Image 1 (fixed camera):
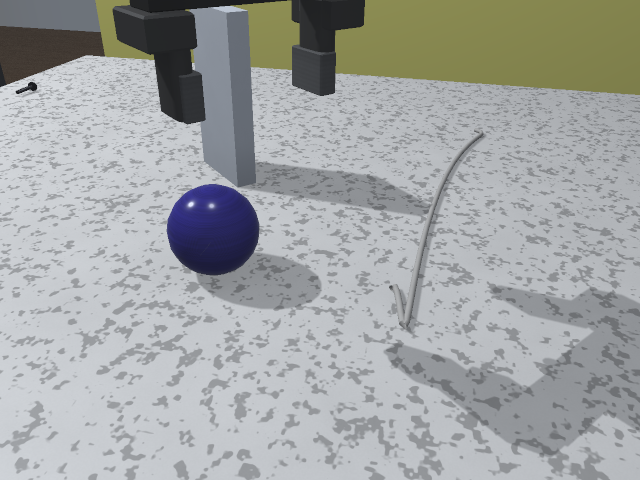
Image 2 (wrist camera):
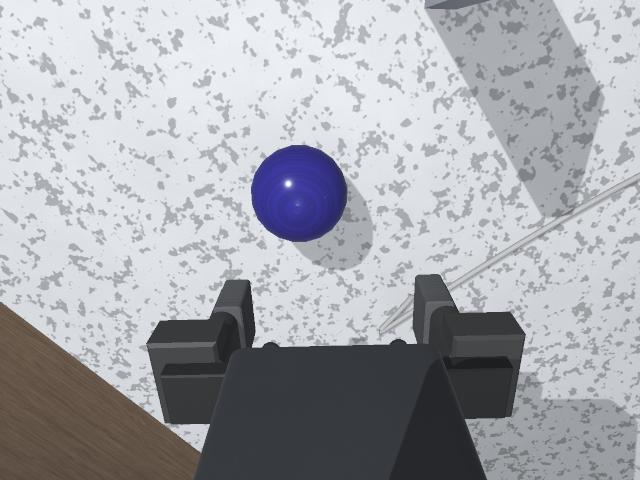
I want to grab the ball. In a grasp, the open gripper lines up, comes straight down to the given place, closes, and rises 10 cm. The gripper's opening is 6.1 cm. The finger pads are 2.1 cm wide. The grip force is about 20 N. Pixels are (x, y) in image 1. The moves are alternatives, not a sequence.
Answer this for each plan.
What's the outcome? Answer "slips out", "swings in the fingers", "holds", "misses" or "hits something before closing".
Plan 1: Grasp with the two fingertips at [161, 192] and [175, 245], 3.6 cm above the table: slips out
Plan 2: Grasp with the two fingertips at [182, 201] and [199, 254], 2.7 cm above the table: holds
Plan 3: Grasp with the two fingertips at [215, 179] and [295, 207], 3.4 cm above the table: slips out
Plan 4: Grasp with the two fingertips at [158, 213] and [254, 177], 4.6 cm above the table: slips out
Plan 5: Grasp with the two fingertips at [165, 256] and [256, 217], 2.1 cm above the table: holds
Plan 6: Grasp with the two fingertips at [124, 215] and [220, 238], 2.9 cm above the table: hits something before closing
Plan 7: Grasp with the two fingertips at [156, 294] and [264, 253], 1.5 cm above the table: hits something before closing
